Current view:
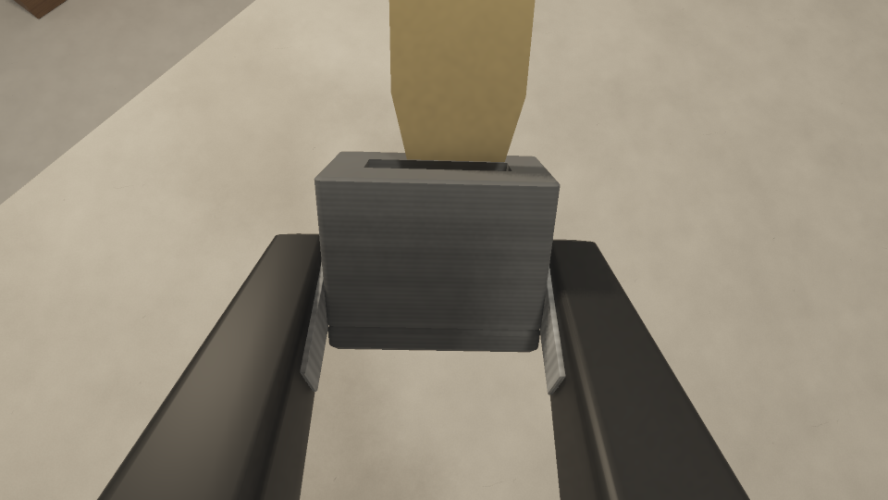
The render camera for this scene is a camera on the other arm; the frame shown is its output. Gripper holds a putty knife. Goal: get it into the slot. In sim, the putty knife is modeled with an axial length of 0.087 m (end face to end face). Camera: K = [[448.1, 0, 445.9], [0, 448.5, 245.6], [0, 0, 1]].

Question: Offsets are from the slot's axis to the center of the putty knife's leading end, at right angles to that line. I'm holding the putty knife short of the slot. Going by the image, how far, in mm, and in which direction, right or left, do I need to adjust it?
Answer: 2.2 mm, left
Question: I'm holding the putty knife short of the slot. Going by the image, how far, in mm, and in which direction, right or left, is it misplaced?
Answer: 2.2 mm, right
